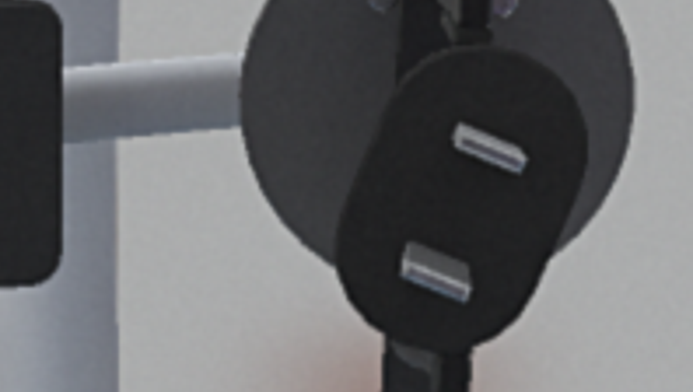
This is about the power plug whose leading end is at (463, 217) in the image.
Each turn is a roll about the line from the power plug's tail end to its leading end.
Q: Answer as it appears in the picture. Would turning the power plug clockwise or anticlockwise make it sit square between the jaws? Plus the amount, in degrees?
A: Anticlockwise, 20°
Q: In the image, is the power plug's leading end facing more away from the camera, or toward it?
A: Toward
